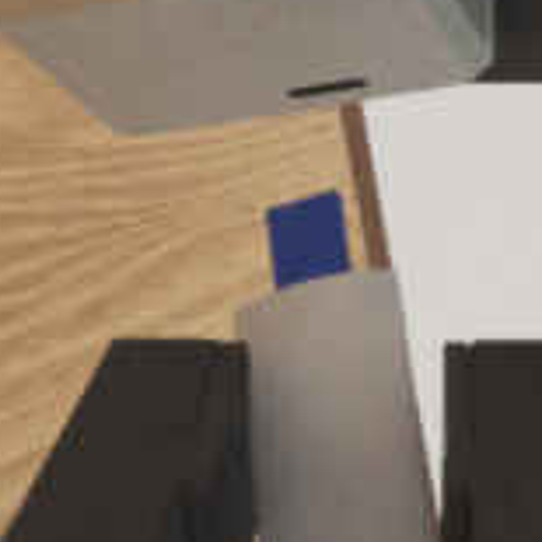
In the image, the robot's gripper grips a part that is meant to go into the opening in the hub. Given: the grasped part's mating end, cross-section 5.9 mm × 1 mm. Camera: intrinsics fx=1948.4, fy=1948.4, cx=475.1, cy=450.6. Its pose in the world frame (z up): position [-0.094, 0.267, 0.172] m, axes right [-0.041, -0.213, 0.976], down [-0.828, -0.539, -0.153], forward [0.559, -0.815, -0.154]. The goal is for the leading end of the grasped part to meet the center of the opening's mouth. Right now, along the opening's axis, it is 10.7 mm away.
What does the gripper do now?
Swing the part's tail end 8 deg to the left, pivoting on its tip. Move the part 1.7 mm to the right and 2.4 mm away from the viewer. Then guide it straight in.

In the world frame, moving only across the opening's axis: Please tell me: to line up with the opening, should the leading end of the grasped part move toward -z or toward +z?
+z

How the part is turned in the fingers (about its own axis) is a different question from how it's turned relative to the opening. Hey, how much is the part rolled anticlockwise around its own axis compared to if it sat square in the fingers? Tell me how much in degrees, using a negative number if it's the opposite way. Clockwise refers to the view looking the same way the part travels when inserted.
21

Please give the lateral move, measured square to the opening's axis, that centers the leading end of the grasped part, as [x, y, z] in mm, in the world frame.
[0.7, -2.6, 1.0]

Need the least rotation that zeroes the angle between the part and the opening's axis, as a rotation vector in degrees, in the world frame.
[2, -8, -2]

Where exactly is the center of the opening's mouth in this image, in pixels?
(327, 88)

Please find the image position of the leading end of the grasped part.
(302, 201)

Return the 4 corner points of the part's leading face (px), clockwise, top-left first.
(264, 209), (336, 188), (341, 192), (270, 213)

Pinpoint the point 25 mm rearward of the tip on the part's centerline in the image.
(343, 518)

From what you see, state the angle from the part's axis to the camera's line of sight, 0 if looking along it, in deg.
66 deg

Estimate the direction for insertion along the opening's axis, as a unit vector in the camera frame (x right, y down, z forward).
[0.00, -0.96, 0.29]

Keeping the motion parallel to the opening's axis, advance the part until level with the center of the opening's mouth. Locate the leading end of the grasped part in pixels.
(306, 73)
